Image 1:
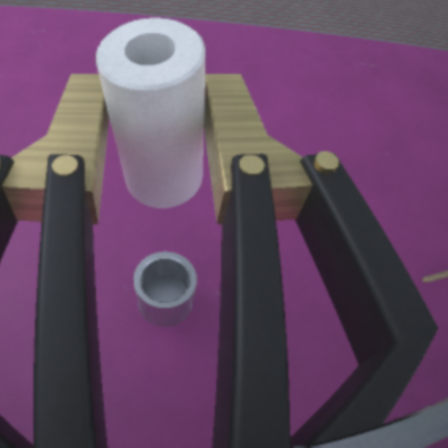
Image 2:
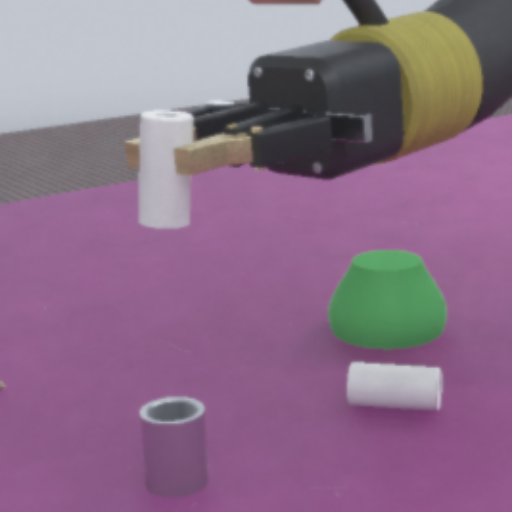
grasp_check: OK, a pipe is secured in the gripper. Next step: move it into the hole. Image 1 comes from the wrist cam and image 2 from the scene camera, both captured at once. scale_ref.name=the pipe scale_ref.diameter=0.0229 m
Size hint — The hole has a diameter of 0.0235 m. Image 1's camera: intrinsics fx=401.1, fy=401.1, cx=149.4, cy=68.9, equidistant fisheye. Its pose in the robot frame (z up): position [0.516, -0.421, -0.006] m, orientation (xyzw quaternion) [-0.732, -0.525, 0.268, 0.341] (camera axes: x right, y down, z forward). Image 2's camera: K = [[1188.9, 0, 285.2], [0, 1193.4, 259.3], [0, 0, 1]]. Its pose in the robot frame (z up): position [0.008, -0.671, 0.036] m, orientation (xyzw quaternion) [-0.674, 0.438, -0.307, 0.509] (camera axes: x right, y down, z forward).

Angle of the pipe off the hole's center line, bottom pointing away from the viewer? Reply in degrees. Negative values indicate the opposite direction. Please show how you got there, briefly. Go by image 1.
Bottom at (163, 174)
30 mm back along its center line: (156, 106)
If it were straight, that would be at (162, 100)
The difference has a component of 6.0 px toward the viewer
At about 2.86 px/mm, that's 6.0 / 2.86 = 2.1 mm
Its rear end leans asin(2.1 / 30) = 4° that way, so its bottom points away from the viewer
Answer: 4
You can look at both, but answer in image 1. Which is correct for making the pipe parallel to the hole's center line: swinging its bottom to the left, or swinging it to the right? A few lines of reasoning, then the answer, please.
Bottom at (163, 174)
30 mm back along its center line: (156, 106)
If it were straight, that would be at (162, 100)
The difference has a component of 6.2 px to the left
At about 4.16 px/mm, that's 6.2 / 4.16 = 1.5 mm
Its rear end leans asin(1.5 / 30) = 3° that way, so its bottom points to the right
Answer: left
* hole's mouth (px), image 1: (165, 279)
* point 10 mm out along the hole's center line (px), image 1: (165, 271)
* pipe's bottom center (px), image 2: (164, 221)
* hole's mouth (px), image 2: (172, 410)
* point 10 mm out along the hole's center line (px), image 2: (170, 390)
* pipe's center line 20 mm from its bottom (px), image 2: (165, 177)
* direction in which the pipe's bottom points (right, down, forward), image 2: [-0.05, 0.96, 0.28]
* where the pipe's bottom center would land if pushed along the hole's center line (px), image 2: (176, 408)
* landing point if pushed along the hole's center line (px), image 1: (164, 283)
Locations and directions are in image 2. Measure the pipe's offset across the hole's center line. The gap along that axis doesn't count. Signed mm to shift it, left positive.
1.8 mm
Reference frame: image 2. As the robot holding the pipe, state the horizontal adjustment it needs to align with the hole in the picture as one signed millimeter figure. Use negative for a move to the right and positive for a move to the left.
+1.8 mm
